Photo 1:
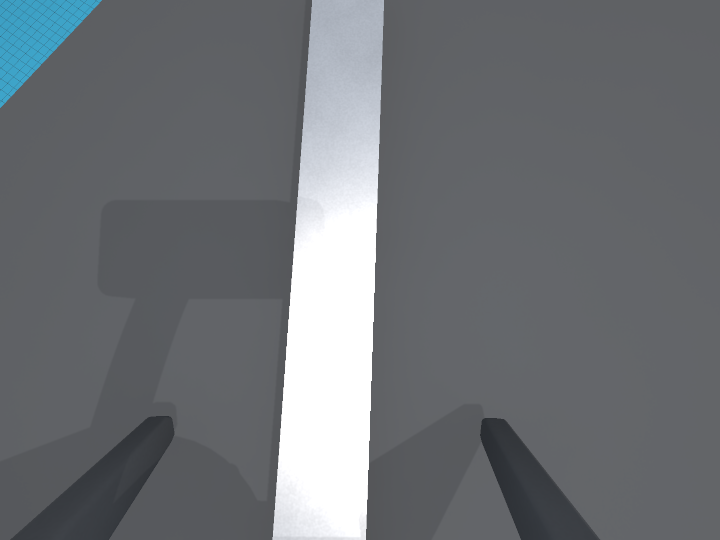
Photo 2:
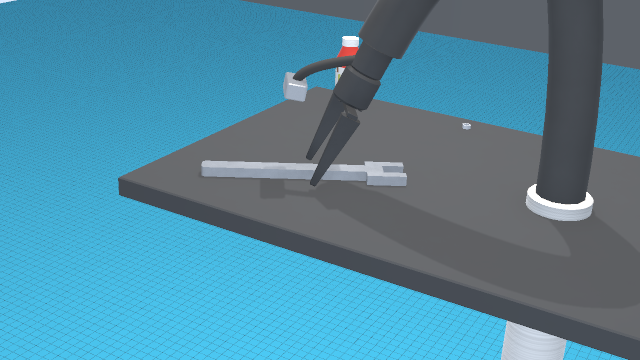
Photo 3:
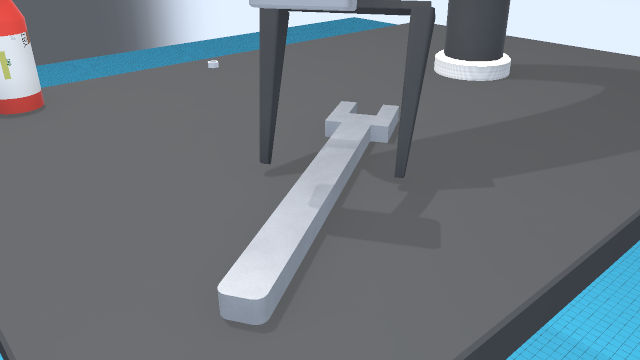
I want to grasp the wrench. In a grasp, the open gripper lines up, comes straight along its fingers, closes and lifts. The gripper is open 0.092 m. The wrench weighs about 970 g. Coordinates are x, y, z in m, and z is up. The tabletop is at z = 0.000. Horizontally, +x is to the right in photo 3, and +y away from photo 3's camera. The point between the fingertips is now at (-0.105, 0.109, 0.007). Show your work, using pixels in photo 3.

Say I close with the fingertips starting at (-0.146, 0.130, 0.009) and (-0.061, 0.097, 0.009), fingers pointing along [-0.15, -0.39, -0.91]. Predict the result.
Open fingertips: (275, 157) and (394, 175)
Their height above the table: 0.009 m
Way in: clear.
The fingers overlap it by 0.009 m from their tips.
Width at the pads: 0.025 m
Once gripped, the pads press on it about 5° from head-on.
Weight: about 970 g
Center of mass: (331, 168)
The pads can hold that.
Answer: It's held firmly, and lifts cleanly.
